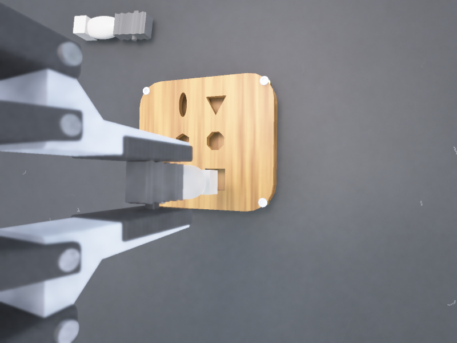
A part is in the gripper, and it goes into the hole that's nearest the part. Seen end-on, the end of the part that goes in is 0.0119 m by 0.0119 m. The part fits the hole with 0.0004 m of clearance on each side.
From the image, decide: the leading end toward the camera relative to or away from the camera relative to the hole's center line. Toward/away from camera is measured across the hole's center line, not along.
toward
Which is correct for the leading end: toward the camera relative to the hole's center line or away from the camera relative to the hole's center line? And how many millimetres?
3.8 mm toward
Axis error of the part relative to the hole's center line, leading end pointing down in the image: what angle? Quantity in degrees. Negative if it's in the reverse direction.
1
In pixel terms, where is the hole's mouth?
[214, 179]
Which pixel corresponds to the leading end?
[207, 182]
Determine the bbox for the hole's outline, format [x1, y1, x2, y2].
[204, 168, 225, 190]
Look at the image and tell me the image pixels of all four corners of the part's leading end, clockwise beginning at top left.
[197, 171], [217, 171], [217, 193], [197, 192]
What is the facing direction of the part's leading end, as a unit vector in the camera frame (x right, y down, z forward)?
[0.32, 0.04, 0.95]
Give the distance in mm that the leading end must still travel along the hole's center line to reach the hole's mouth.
20.3 mm
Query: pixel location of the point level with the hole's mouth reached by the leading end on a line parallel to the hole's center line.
[220, 181]
